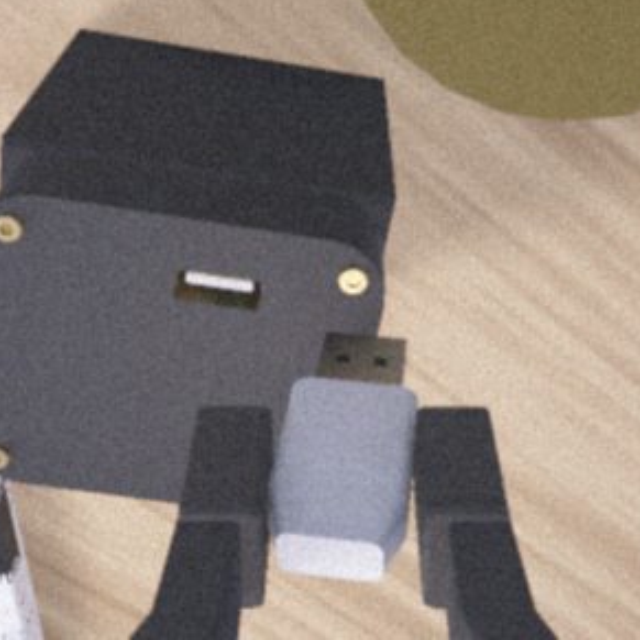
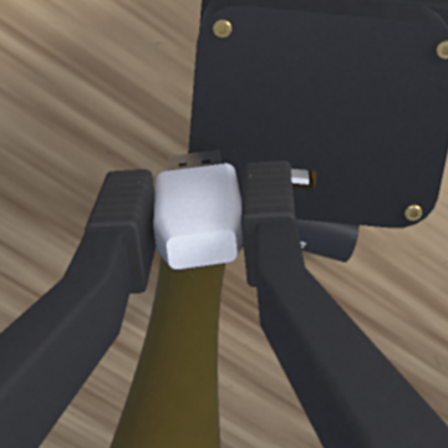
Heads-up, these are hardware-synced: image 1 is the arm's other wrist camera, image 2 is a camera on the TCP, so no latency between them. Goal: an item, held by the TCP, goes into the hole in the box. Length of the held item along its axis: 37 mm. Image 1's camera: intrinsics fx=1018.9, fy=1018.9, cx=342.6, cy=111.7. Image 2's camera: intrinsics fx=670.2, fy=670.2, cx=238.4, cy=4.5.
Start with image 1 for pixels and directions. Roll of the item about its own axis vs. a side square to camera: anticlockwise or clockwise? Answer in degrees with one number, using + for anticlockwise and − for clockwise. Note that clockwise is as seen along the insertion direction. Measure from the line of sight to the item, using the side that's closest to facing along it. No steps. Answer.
7

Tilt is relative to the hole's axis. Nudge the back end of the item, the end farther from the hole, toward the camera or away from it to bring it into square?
Toward the camera

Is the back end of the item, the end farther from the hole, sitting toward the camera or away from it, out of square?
Away from it

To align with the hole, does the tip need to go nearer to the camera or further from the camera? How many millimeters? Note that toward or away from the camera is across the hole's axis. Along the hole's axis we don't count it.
6 mm nearer

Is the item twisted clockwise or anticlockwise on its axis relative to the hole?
Anticlockwise

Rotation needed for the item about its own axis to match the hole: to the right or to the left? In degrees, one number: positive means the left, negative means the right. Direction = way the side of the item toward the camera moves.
-10

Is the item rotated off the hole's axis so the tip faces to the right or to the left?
Right

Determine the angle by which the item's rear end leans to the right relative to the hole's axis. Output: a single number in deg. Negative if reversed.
-8

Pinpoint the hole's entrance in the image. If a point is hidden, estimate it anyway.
[217, 290]

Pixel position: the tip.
[366, 345]

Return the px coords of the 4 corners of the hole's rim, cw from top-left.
[176, 269], [263, 282], [258, 311], [172, 299]

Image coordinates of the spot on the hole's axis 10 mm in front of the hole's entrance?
[209, 331]

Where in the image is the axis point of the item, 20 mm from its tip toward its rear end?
[348, 449]

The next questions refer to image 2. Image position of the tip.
[194, 161]

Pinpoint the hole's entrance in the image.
[289, 178]

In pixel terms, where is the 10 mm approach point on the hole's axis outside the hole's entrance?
[291, 202]

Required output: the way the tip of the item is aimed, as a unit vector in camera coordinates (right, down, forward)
[-0.10, -0.21, 0.97]

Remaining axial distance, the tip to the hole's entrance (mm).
3 mm

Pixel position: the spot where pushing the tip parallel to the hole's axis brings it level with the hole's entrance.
[195, 155]

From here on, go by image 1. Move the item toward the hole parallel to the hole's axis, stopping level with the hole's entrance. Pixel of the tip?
[366, 334]

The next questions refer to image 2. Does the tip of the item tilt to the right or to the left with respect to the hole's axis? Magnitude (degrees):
7 deg left
